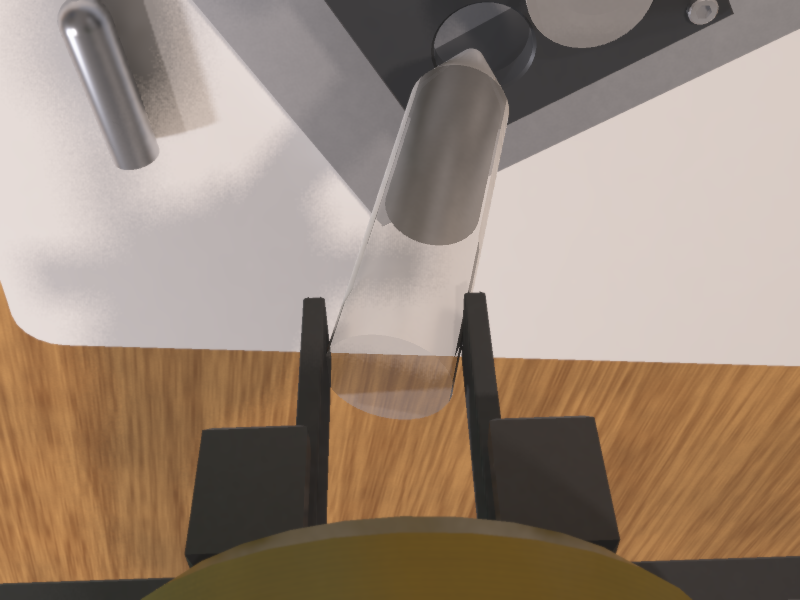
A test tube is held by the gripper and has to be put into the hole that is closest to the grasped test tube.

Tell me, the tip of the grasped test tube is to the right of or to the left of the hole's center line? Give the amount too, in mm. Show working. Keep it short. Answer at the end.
Tip at [472, 58], hole at [483, 49]
Gap along the axis ≈ 7.3 mm
Pushed straight in, it lands at [469, 40]
Its miss has a component of 12.7 px to the left
Scale that way ≈ 4.62 px/mm
Offset = 12.7 / 4.62 = 2.7 mm
=> 2.7 mm left
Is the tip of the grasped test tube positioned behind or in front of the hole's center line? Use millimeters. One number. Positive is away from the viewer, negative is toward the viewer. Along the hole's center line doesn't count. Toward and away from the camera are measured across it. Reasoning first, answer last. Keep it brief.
Tip at [472, 58], hole at [483, 49]
Gap along the axis ≈ 7.3 mm
Pushed straight in, it lands at [469, 40]
Its miss has a component of 11.6 px toward the viewer
Scale that way ≈ 4.02 px/mm
Offset = 11.6 / 4.02 = 2.9 mm
=> -2.9
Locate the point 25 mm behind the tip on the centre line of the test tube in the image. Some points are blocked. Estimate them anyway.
[453, 129]
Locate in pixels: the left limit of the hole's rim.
[434, 58]
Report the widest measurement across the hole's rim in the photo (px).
100
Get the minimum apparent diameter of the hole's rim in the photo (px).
86
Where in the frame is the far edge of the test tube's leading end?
[473, 69]
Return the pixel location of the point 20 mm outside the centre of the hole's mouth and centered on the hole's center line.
[492, 102]
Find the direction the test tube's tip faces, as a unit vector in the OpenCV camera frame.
[0.20, -0.72, 0.67]
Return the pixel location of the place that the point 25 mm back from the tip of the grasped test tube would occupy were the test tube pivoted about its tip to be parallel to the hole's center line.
[482, 129]
